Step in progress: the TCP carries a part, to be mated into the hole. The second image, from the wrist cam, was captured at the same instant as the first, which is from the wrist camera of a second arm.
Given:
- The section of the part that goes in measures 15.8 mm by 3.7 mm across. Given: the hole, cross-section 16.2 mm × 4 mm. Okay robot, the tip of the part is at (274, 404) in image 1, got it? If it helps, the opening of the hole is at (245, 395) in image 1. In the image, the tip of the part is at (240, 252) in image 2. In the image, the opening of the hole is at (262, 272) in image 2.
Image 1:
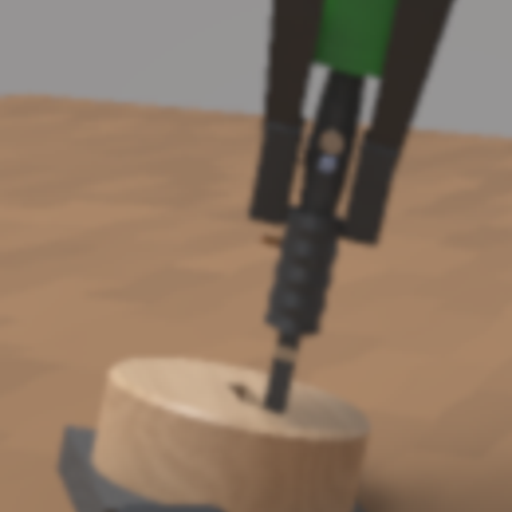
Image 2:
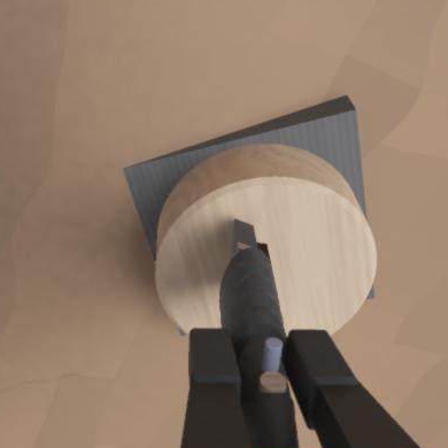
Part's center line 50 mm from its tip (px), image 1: (342, 94)
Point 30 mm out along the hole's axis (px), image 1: (285, 214)
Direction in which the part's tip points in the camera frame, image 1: [-0.22, 0.96, 0.17]
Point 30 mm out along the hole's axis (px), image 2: (283, 383)
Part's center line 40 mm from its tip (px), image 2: (263, 414)
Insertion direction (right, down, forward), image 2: [0.02, -0.60, 0.80]
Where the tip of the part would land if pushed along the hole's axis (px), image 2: (240, 250)
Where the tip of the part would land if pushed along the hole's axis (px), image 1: (273, 407)

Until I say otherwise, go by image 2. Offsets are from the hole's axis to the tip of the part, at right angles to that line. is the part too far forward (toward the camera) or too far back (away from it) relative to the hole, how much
too far forward, 6.0 mm

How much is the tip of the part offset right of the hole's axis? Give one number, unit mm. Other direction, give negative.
-3.6

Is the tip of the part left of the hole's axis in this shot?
Yes

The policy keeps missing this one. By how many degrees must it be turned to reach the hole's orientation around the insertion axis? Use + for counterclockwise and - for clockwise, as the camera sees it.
16.3°

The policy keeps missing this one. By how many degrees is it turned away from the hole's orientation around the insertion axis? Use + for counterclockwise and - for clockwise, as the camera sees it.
-16.3°
